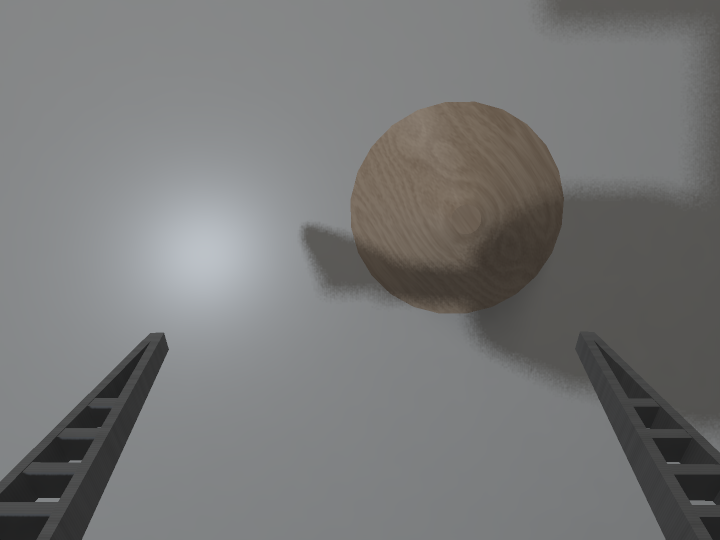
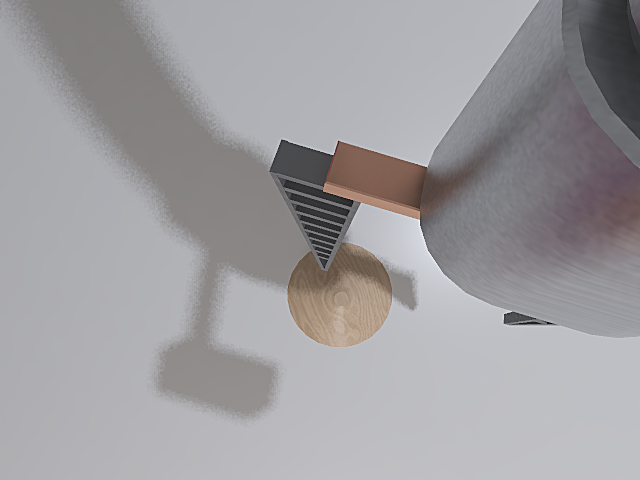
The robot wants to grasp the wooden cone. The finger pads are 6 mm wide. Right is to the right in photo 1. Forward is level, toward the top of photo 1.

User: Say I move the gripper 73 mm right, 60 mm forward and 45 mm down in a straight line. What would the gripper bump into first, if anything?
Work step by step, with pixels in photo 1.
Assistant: Path of the gripper's tip: [370, 340] to [604, 109]
Height above the table: 79 mm to 34 mm
Nothing is in the way.
Answer: Nothing
